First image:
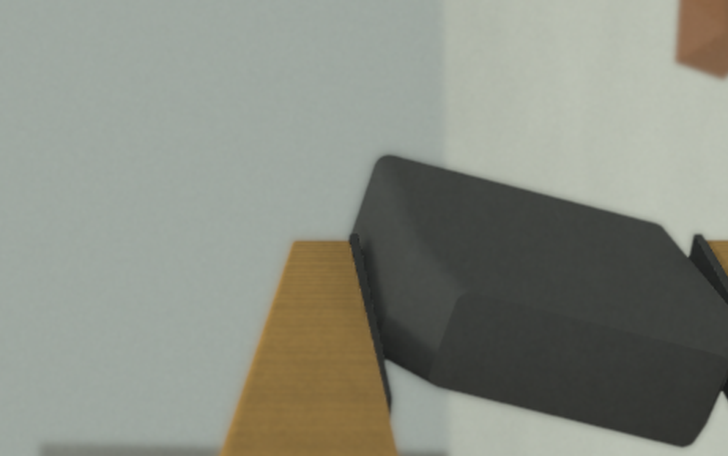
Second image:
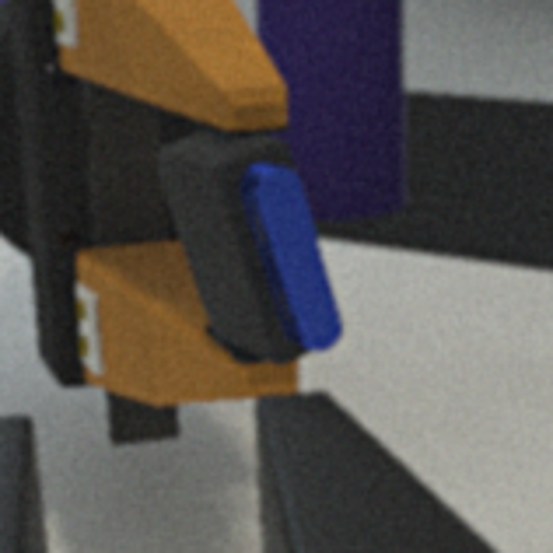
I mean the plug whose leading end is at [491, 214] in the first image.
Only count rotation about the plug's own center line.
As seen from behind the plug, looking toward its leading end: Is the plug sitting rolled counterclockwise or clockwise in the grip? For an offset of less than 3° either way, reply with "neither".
Clockwise

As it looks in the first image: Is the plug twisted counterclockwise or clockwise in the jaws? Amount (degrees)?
Clockwise, 15°

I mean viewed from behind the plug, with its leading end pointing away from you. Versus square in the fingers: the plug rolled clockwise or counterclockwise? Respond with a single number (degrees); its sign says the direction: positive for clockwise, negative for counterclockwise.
15
